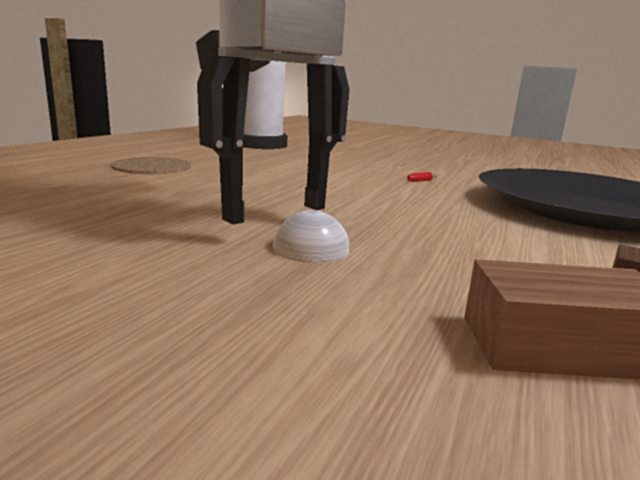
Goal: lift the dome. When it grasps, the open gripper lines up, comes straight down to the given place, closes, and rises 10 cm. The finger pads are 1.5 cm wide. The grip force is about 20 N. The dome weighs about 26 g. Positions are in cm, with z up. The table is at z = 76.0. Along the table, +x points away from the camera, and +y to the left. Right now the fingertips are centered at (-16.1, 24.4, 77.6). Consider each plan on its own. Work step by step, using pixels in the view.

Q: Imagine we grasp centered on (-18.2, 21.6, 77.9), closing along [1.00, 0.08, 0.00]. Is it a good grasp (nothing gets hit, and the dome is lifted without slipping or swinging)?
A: Open fingertips: (310, 208) and (316, 235)
Their height above the table: 1.9 cm
Way in: clear.
The fingers overlap it by 0.9 cm from their tips.
They meet a corner or a slope.
That's too steep for friction to hold.
Answer: No.

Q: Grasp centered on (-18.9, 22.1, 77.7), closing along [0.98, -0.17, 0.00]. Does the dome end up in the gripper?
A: Open fingertips: (295, 239) and (314, 213)
Their height above the table: 1.7 cm
Way in: clear.
The fingers overlap it by 1.0 cm from their tips.
They meet a corner or a slope.
That's too steep for friction to hold.
Answer: No.

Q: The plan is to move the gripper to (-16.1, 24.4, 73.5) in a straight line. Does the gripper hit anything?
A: Path of the gripper's tip: (276, 213) to (274, 264)
Height above the table: 1.6 cm to -2.5 cm
After 1.6 cm, a finger hits the table at (232, 238).
Answer: Yes
